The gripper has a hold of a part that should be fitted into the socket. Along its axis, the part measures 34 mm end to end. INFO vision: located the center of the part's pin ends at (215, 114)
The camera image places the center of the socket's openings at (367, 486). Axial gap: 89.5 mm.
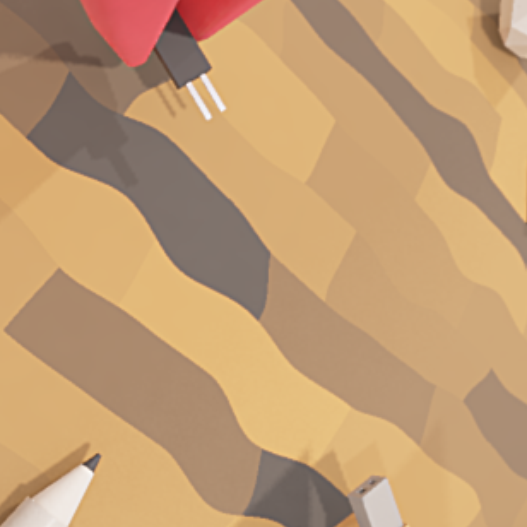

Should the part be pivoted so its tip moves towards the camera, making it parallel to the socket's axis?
Yes
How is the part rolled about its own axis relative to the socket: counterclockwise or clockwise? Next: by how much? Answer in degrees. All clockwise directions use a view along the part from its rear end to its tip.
Hard to tell from this view: somewhere between 56° clockwise and 19° clockwise. I'd look again from closer, or from another side.
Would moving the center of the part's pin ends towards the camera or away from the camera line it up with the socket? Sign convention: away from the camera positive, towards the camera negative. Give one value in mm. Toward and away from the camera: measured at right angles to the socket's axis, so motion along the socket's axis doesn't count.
0.0
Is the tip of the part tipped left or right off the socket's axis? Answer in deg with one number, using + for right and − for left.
8
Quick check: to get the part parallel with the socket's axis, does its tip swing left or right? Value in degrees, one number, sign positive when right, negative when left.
-8
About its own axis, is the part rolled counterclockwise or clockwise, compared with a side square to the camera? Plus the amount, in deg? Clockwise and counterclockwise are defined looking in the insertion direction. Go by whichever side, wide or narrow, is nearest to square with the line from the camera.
Can't tell exactly from this view: probably between 11° clockwise and 26° counterclockwise. A closer look or another angle would help.
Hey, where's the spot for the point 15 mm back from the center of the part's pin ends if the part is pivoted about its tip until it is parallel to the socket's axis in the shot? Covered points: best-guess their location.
(188, 49)
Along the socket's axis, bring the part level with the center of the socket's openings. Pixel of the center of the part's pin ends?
(362, 488)
